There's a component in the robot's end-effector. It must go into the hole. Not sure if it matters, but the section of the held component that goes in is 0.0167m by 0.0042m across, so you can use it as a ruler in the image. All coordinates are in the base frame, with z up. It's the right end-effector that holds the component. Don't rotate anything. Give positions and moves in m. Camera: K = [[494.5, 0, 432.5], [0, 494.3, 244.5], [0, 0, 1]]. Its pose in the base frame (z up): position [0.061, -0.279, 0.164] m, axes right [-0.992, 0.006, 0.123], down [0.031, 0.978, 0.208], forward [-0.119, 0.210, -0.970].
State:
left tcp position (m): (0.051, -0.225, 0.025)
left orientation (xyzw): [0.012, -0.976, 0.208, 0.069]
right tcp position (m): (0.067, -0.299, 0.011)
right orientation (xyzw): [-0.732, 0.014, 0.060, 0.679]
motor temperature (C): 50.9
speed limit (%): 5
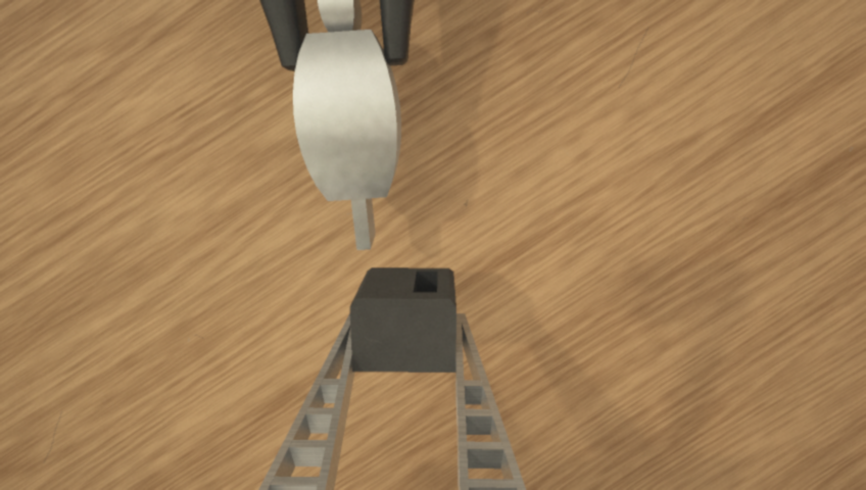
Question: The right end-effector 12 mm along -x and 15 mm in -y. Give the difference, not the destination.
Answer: (-0.012, -0.015, 0.000)
